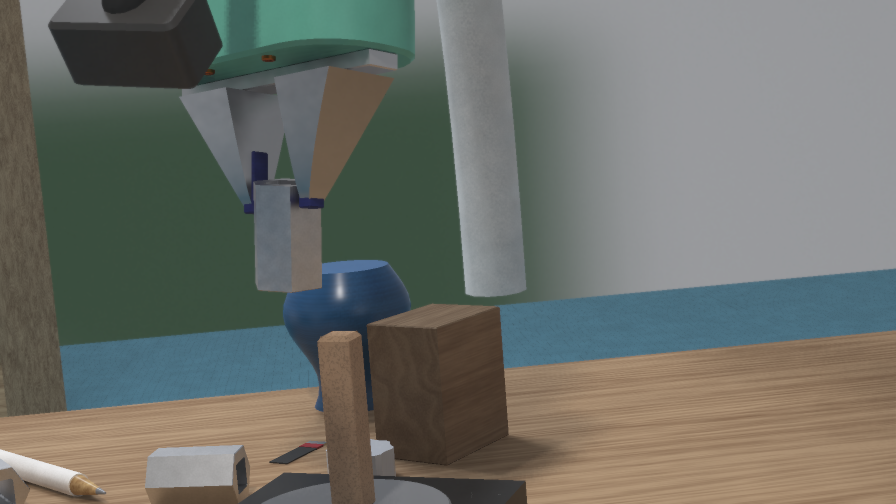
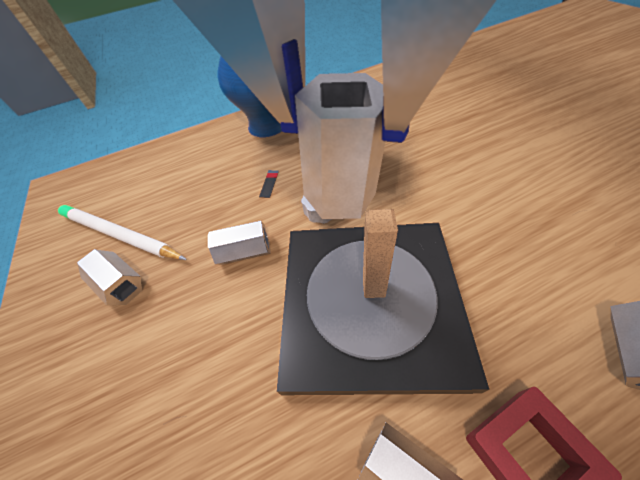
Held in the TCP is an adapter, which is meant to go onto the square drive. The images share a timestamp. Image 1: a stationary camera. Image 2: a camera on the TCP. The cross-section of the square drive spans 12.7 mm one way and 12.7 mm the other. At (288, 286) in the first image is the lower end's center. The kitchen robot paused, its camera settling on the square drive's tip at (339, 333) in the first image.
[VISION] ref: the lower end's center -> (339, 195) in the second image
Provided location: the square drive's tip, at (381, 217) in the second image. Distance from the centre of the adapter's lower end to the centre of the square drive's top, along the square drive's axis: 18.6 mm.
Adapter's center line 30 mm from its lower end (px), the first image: (287, 205)
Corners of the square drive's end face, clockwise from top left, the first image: (319, 336), (331, 330), (357, 330), (346, 336)
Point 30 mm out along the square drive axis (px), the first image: (331, 252)
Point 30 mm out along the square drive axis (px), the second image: (387, 161)
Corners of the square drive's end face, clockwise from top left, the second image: (367, 209), (392, 207), (395, 226), (369, 228)
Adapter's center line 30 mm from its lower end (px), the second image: (343, 122)
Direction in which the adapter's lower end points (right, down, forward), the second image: [0.02, 0.59, 0.81]
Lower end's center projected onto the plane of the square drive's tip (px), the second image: (341, 226)
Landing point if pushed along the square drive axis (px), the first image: (293, 335)
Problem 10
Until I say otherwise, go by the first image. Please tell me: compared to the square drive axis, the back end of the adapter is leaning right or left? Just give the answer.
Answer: Right
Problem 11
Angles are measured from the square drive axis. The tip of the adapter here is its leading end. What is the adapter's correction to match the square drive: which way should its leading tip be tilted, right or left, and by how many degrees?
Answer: Right, 4 degrees
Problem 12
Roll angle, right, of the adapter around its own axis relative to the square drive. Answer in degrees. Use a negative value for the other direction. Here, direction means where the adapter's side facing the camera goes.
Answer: +1
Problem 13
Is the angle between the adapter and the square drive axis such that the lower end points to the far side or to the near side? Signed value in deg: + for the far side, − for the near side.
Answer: +3
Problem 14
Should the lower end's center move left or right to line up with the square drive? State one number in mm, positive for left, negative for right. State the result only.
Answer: -16.8
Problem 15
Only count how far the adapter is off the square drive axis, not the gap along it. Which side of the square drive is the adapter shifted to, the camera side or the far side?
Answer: The far side, 4.3 mm.
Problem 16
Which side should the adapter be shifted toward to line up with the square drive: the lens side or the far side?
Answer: the lens side
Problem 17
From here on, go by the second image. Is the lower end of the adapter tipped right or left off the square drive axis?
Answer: Left
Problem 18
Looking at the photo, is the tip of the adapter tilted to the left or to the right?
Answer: To the left.
